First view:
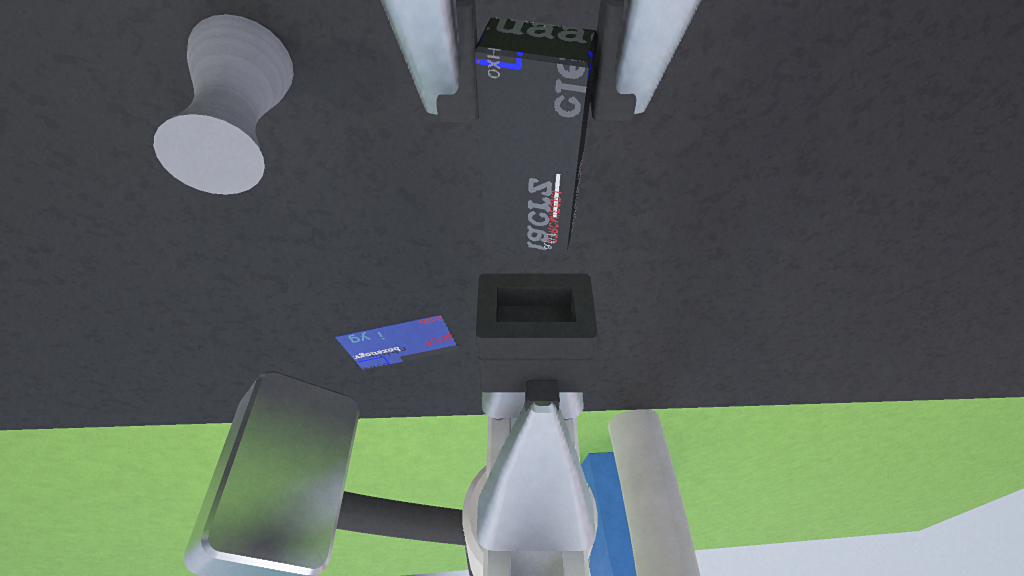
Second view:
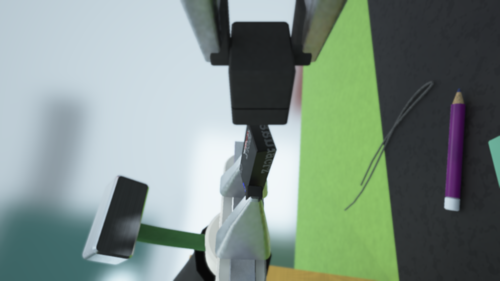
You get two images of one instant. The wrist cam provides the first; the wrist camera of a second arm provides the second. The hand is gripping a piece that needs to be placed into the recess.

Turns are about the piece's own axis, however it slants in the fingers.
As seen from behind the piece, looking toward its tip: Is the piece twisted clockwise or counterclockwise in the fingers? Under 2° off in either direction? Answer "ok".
Clockwise
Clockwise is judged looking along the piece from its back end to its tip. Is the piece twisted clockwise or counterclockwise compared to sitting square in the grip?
Clockwise
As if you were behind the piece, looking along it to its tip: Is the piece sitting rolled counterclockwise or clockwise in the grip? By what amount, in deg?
14° clockwise
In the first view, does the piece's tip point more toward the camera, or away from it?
Away
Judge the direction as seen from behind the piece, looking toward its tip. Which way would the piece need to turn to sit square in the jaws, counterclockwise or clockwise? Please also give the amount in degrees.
14° counterclockwise
